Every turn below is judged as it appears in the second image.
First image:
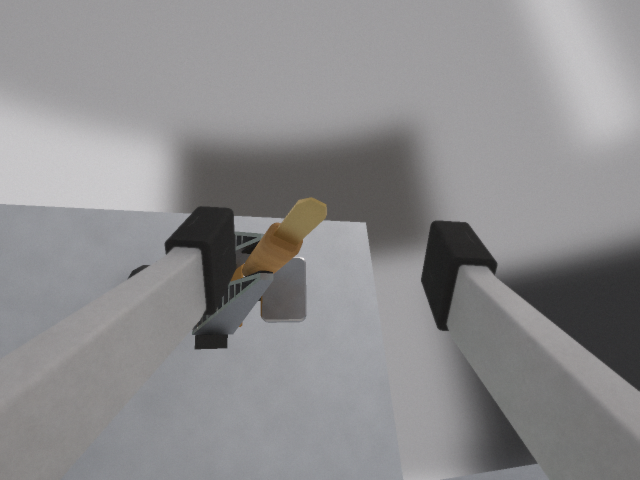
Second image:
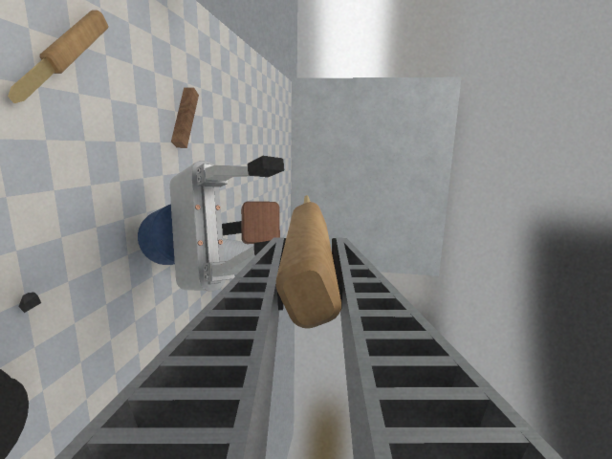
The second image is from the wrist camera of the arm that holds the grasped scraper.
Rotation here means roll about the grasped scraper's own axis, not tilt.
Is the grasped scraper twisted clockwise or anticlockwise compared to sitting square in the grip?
anticlockwise
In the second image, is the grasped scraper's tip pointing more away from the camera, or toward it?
away
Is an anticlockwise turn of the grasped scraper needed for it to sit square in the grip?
no
